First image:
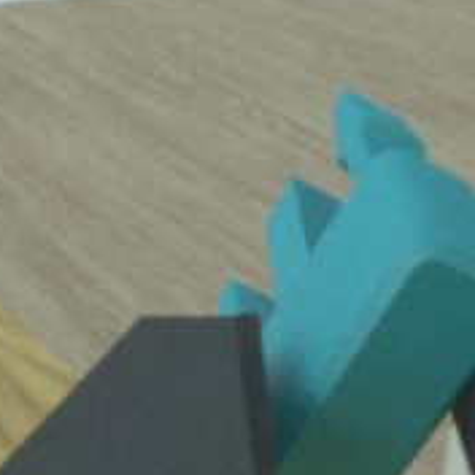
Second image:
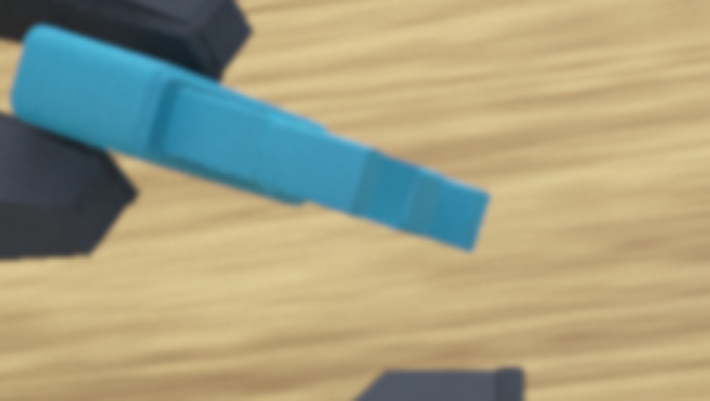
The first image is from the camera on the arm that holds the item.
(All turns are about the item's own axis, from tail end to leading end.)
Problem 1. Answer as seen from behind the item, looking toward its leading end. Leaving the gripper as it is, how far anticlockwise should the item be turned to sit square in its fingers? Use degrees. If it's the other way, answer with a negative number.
28
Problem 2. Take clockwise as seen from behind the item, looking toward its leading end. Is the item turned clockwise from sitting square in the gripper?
yes
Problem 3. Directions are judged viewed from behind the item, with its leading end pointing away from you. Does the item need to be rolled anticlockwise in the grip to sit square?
yes
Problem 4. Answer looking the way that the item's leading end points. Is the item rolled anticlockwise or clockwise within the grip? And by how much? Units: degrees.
clockwise, 28 deg
